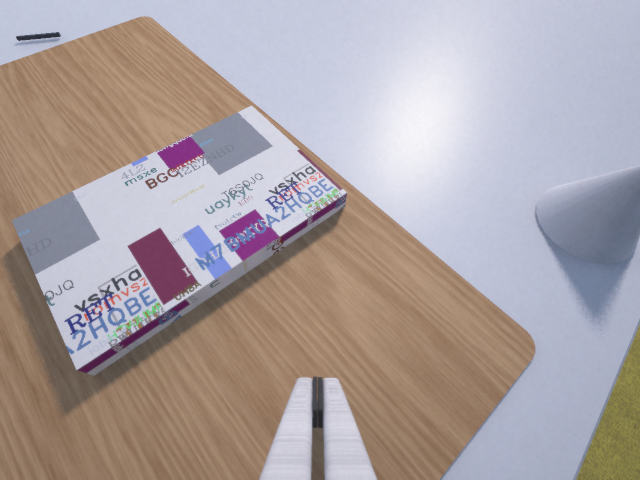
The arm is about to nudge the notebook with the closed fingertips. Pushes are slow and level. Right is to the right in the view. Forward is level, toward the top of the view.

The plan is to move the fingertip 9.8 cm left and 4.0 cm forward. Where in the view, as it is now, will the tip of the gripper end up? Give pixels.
[120, 297]

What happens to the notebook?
It slides, and turns clockwise by about 20° (seen from above).

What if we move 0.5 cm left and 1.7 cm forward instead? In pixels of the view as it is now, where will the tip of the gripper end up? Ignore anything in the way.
[307, 344]
